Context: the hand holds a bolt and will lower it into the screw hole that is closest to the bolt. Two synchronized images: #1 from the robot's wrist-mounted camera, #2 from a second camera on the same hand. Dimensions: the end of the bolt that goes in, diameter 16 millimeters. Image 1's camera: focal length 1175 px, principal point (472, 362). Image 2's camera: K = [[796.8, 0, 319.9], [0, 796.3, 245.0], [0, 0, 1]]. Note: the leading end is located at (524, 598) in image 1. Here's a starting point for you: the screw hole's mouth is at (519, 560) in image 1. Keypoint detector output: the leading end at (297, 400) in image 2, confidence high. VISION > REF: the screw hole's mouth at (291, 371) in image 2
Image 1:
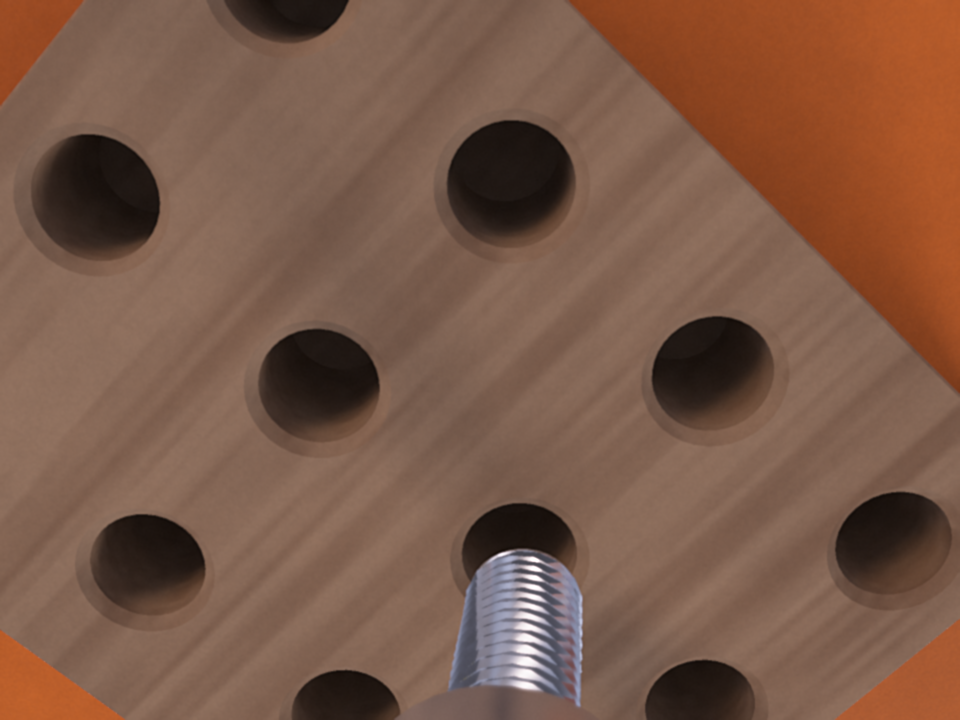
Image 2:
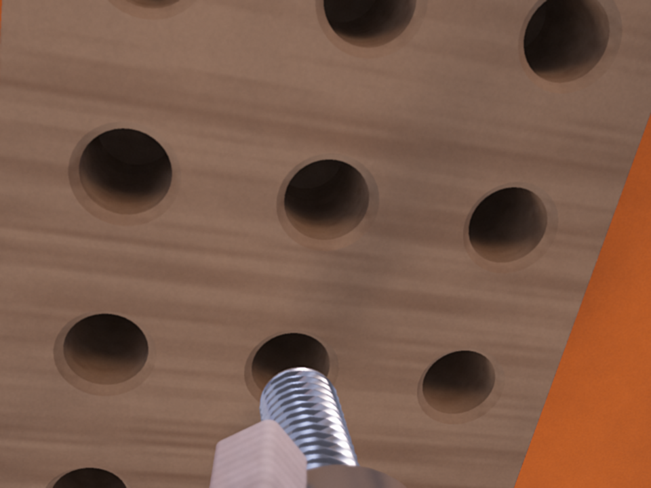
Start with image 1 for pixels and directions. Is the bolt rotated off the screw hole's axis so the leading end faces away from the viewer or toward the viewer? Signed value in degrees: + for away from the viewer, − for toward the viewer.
+3
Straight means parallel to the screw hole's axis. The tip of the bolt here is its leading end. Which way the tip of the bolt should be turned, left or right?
It should be turned to the left.
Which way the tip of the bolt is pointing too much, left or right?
It points too much to the right.
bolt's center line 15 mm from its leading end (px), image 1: (518, 656)
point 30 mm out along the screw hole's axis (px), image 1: (529, 682)
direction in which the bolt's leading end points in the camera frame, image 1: [0.09, -0.29, 0.95]
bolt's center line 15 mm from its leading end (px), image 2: (306, 440)
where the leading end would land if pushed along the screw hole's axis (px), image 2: (292, 372)
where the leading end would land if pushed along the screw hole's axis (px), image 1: (521, 560)
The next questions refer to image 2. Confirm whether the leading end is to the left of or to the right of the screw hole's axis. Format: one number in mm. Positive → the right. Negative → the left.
0
